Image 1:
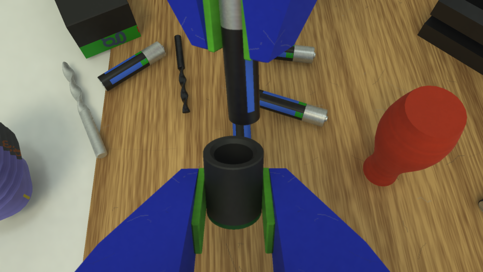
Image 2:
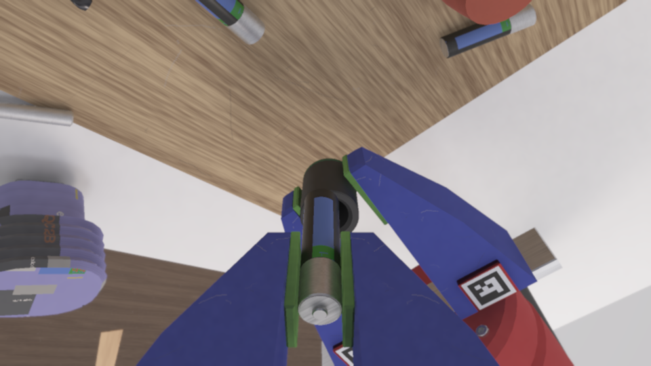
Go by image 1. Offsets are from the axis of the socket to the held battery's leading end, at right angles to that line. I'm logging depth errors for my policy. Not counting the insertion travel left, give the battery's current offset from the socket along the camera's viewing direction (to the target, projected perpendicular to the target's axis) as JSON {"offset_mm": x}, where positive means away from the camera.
{"offset_mm": 9.3}
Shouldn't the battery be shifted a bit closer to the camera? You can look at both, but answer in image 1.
Yes
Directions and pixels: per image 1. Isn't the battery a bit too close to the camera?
No
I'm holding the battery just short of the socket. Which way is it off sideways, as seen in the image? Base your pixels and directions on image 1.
Right.
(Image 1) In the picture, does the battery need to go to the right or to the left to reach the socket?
It needs to go to the left.
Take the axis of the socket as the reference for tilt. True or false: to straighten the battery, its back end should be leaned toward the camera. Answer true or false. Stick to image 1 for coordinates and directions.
false
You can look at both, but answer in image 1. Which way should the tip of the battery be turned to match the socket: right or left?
Left
